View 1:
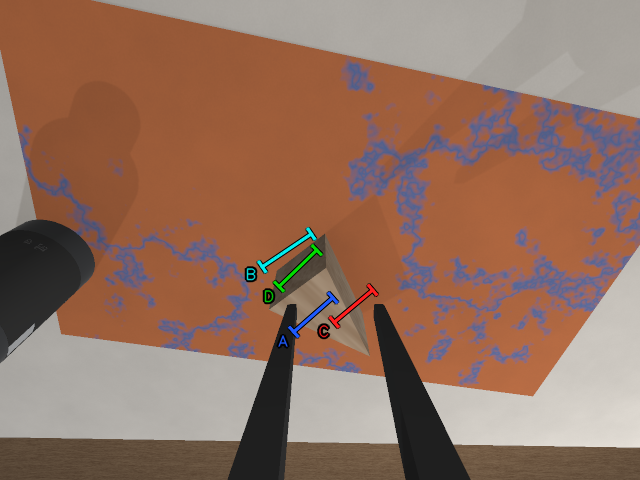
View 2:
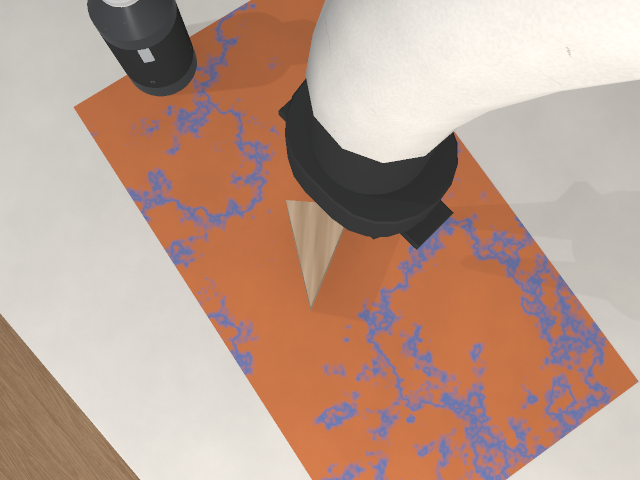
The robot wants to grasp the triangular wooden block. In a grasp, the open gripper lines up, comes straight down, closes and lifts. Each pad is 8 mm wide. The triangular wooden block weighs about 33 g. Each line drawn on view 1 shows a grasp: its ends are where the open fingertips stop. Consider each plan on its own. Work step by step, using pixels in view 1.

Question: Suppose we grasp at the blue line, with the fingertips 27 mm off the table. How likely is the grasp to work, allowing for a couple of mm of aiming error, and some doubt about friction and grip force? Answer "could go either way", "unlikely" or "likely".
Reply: Open fingertips: (293, 331) and (332, 297)
Way in: a finger hits the triangular wooden block at (341, 312).
Answer: unlikely

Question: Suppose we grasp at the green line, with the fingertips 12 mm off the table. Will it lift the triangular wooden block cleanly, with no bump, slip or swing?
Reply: Open fingertips: (279, 286) and (316, 250)
Way in: a finger hits the triangular wooden block at (324, 275).
Answer: No
